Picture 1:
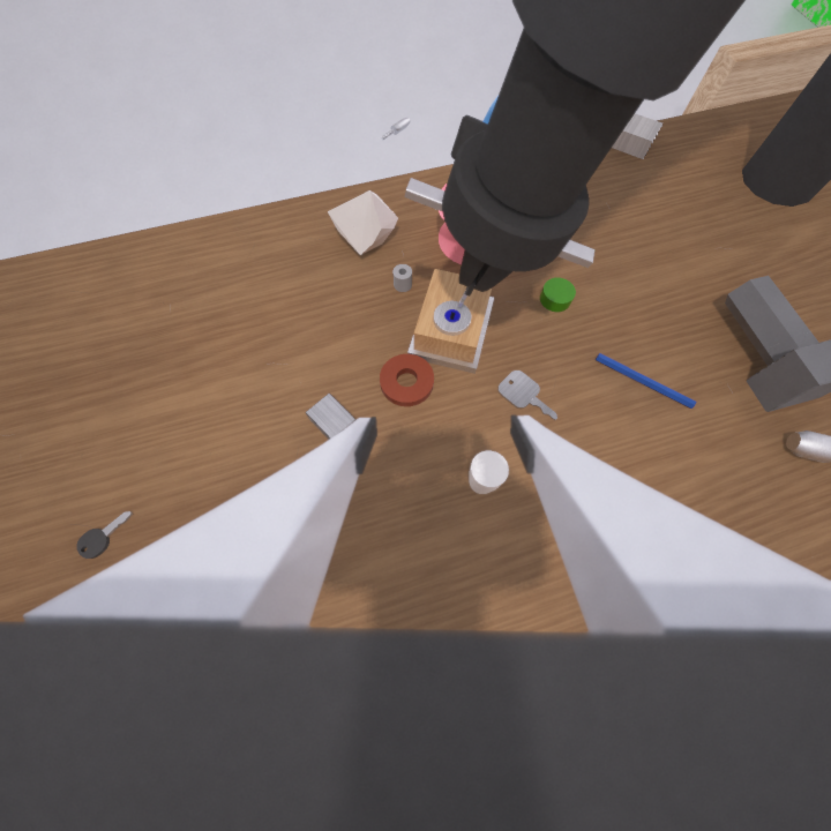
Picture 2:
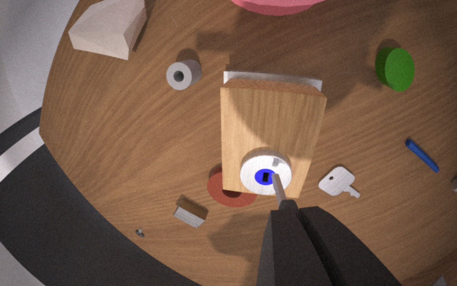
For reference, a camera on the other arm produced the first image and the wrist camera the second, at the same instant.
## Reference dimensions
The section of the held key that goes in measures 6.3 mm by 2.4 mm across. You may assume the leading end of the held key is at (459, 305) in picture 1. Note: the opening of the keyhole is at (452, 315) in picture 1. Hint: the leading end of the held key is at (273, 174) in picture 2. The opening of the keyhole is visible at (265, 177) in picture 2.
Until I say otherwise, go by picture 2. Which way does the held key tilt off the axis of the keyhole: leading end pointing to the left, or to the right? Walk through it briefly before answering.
Leading end at (273, 174)
20 mm back along its center line: (282, 206)
If it were straight, that would be at (273, 206)
The difference has a component of 9.7 px to the right
At about 2.39 px/mm, that's 9.7 / 2.39 = 4.1 mm
Its back end leans asin(4.1 / 20) = 12° that way, so its leading end points to the left
Final answer: left

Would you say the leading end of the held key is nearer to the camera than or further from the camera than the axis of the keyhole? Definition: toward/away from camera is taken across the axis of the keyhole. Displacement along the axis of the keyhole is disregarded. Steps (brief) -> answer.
Picture 2: leading end at (273, 174), keyhole at (265, 177)
Picture 1: leading end at (459, 305), keyhole at (452, 315)
Let g be the gap along the axis, d the offset away from picture 2's camera, and s the offset to the right in picture 2
s ≈ 4.3 mm
In picture 2 it looks -1.5 mm out along the axis: 0.67 g + 0.75 d - 0.02 s = -1.5
In picture 1 it looks 8.0 mm out along the axis: 0.59 g - 0.8 d = 8.0
Solving: g = 5.0 mm, d = -6.3 mm
Final answer: nearer

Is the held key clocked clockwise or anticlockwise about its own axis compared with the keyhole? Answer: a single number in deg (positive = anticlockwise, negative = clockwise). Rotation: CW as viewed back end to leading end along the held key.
0

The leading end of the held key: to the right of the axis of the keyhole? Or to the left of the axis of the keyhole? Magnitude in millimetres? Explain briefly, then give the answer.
Leading end at (273, 174), keyhole at (265, 177)
Gap along the axis ≈ 4.9 mm
Pushed straight in, it lands at (274, 168)
Its miss has a component of 8.1 px to the right
Scale that way ≈ 1.87 px/mm
Offset = 8.1 / 1.87 = 4.3 mm
Final answer: right, 4.3 mm

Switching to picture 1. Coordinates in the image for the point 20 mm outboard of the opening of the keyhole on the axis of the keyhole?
(454, 299)

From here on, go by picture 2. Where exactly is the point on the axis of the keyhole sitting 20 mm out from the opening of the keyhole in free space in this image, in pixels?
(263, 205)

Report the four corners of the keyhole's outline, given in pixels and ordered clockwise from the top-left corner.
(263, 172), (269, 172), (267, 182), (261, 181)

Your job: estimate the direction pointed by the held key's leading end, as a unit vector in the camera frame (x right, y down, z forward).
[0.00, -0.52, 0.86]

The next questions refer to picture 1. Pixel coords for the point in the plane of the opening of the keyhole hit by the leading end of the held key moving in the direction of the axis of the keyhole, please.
(459, 309)
